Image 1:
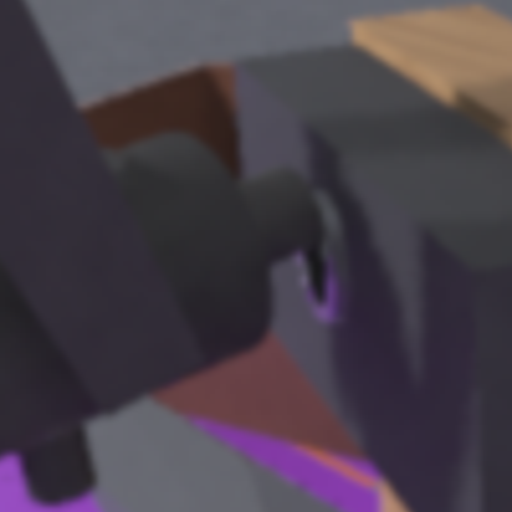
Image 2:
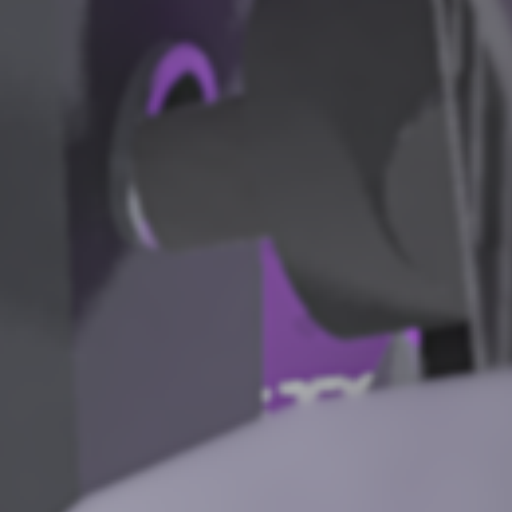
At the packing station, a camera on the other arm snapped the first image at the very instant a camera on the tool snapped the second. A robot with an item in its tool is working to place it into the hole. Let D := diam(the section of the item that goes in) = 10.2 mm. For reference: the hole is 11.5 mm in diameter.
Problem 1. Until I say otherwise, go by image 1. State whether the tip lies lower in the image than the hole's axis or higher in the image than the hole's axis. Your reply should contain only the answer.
higher
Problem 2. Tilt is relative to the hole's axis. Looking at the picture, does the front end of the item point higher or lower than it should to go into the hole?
higher
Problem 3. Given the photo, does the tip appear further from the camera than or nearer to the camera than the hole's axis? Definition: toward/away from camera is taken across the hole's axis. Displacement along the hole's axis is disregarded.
nearer
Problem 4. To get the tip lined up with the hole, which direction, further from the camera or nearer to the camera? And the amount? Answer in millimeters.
further, 2.8 mm
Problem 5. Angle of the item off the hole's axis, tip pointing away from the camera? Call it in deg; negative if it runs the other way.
15
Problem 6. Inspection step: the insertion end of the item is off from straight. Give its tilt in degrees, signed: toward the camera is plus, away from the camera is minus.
-15°
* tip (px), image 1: (296, 206)
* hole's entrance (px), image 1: (314, 259)
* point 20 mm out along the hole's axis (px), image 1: (143, 285)
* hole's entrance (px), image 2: (178, 146)
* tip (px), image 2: (162, 184)
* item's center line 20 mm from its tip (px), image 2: (428, 132)
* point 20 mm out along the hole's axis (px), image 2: (437, 191)
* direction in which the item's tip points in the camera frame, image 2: [-0.92, 0.21, 0.33]
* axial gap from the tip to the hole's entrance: 1.8 mm
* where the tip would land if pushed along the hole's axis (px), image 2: (139, 179)
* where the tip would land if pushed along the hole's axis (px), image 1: (311, 204)
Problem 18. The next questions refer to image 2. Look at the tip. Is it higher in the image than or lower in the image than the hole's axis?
lower
